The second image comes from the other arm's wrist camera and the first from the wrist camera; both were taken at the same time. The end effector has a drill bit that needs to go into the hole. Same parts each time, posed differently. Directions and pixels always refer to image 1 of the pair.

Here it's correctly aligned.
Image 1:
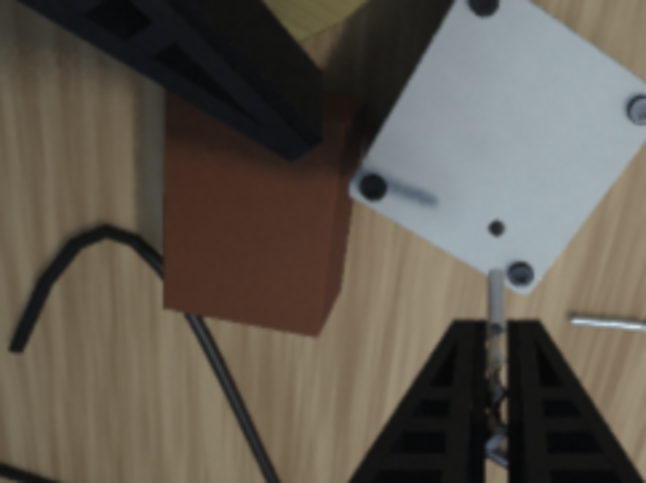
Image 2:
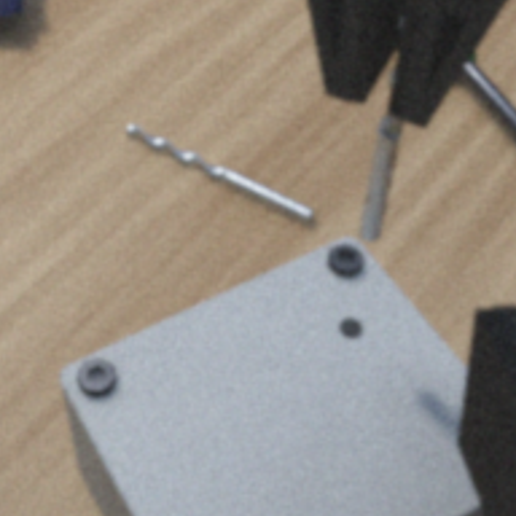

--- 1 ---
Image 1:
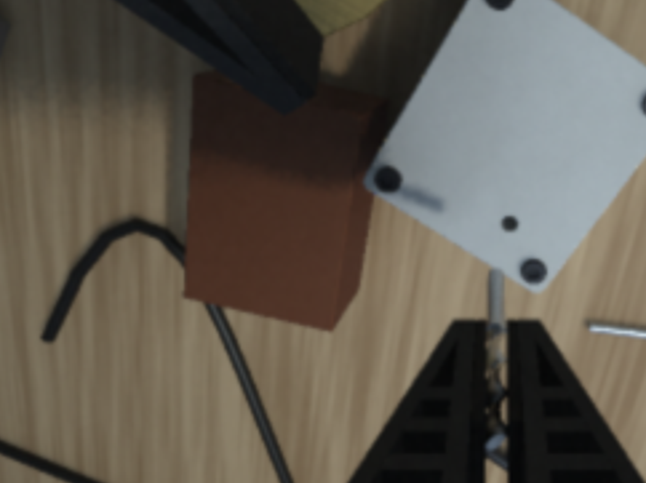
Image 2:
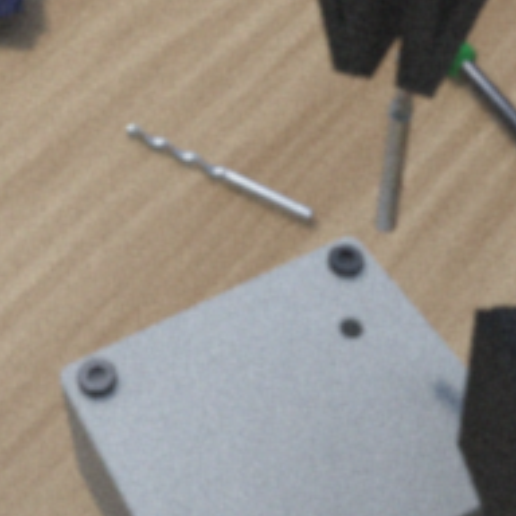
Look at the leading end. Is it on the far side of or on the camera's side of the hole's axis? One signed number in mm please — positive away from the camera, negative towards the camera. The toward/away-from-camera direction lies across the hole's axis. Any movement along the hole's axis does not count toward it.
+2.8
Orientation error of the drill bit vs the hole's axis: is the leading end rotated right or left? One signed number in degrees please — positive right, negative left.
-4
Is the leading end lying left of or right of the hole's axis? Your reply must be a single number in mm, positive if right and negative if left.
-1.2

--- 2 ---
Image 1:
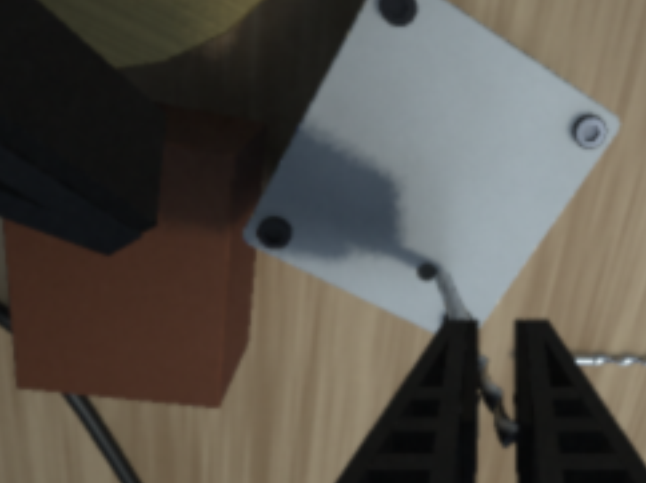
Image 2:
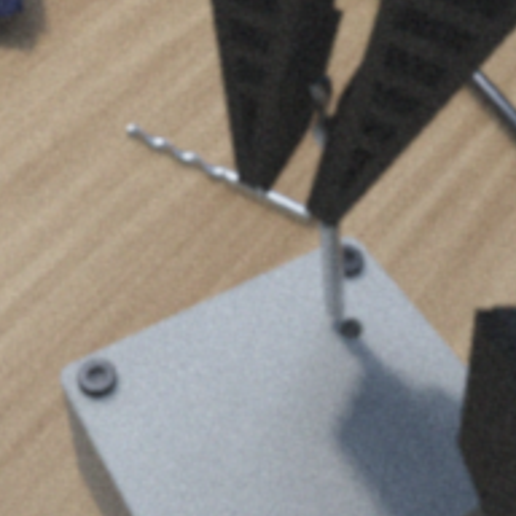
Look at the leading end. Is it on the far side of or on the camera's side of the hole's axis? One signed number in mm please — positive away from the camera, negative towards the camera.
+0.1
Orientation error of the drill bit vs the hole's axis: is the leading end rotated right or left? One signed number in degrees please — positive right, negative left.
-8
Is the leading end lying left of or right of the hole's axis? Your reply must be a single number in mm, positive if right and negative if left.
+3.4

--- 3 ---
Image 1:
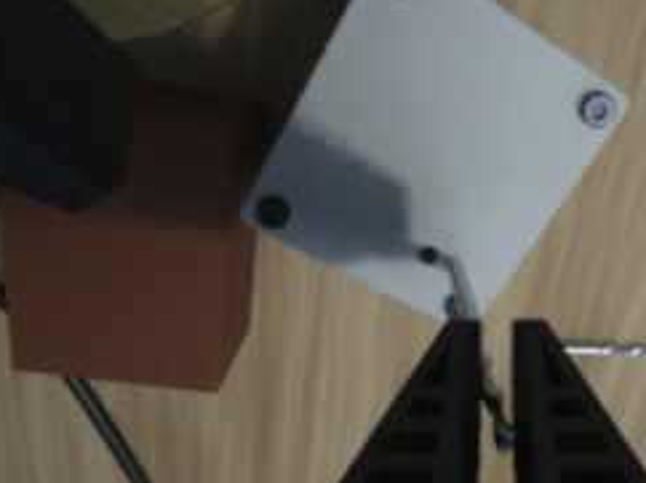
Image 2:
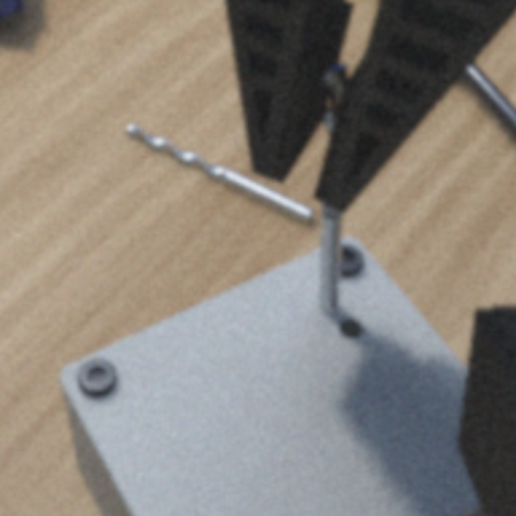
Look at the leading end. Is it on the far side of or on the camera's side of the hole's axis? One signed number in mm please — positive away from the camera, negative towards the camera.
+2.5
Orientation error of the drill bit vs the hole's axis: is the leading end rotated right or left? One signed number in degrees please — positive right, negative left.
-6
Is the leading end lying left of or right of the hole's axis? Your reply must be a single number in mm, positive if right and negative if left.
+5.4

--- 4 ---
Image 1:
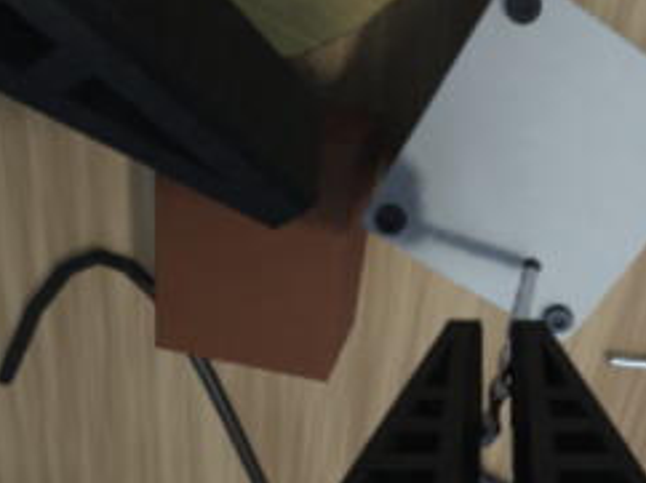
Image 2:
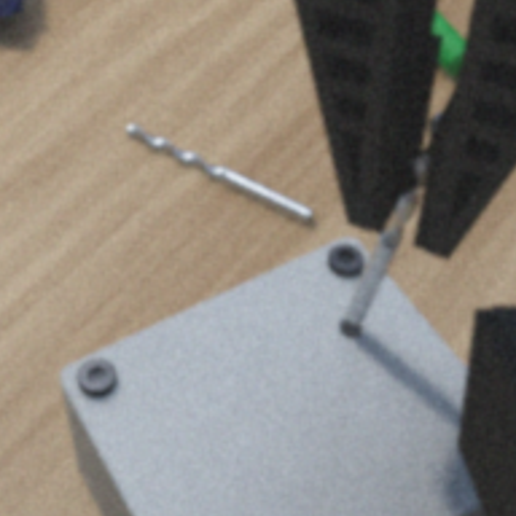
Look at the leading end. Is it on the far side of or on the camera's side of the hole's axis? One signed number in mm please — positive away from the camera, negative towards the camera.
-0.1
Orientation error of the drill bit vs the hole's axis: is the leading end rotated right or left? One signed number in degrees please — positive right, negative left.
+8
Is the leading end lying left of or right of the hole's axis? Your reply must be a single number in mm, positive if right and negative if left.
-0.2

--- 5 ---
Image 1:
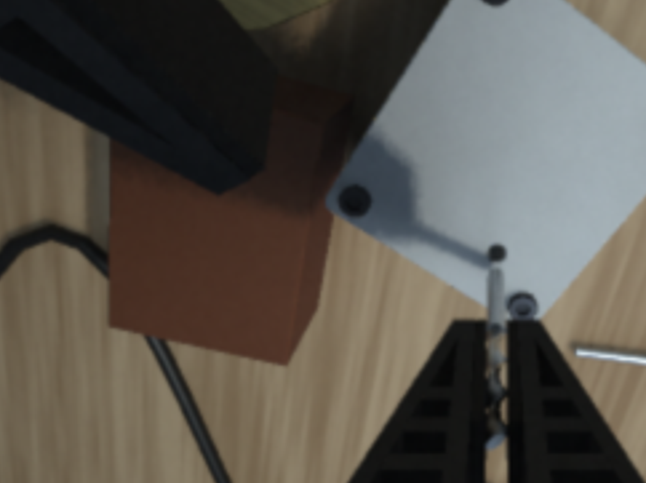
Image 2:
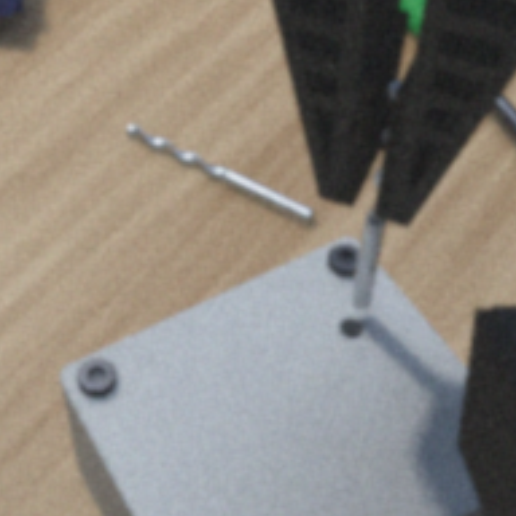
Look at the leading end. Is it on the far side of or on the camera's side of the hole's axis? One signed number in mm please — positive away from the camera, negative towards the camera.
+3.3
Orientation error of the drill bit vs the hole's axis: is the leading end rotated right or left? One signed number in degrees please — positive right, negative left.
0
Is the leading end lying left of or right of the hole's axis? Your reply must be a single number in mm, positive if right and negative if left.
-0.1
